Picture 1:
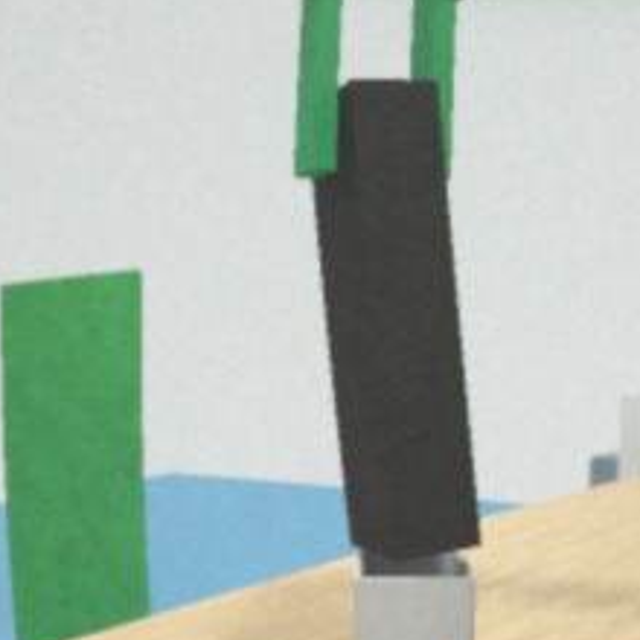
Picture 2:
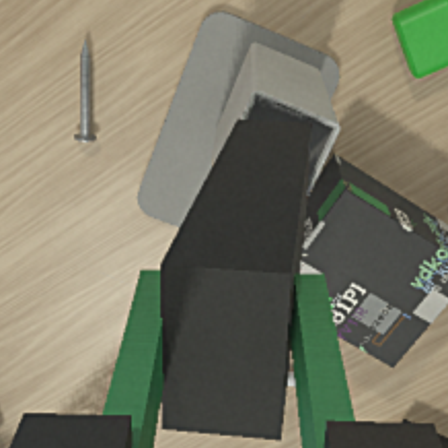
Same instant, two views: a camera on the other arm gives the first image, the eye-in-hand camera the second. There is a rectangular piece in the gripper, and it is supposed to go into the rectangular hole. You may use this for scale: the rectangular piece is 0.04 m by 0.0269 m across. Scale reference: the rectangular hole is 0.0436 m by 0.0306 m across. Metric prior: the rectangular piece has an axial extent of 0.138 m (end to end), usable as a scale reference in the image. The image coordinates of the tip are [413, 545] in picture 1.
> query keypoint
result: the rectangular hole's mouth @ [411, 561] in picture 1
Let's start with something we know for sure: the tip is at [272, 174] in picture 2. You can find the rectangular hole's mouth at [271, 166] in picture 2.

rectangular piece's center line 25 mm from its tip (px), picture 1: [404, 465]
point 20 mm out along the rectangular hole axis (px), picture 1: [412, 497]
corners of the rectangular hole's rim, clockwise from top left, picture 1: [362, 547], [455, 547], [467, 576], [361, 576]
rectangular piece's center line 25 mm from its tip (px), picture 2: [266, 195]
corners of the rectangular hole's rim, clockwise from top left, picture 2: [257, 97], [334, 128], [285, 230], [212, 202]
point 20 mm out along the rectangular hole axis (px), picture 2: [273, 184]
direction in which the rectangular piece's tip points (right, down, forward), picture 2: [0.12, -0.39, 0.91]
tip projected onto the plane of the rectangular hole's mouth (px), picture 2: [271, 170]
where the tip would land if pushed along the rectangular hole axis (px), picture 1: [413, 562]
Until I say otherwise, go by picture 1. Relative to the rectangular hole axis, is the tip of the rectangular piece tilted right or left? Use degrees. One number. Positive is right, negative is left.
7
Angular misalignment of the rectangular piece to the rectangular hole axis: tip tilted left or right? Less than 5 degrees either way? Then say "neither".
right
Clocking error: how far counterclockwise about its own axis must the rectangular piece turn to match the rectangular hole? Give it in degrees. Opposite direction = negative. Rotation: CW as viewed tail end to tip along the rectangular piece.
-21
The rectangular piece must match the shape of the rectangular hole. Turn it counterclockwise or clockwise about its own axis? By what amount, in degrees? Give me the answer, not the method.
clockwise, 21 degrees
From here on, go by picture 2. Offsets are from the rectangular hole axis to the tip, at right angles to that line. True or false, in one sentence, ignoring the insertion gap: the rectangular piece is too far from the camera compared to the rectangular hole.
True, it is too far from the camera.
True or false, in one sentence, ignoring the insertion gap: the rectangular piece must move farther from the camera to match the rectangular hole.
False, it must not move farther from the camera.
